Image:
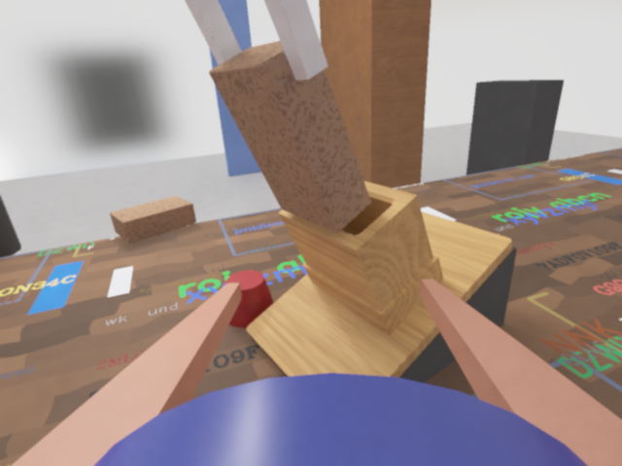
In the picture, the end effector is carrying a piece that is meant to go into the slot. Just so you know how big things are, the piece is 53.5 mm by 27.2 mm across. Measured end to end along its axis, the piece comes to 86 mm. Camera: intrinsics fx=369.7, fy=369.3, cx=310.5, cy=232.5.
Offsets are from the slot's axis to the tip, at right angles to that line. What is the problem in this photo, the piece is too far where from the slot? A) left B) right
A
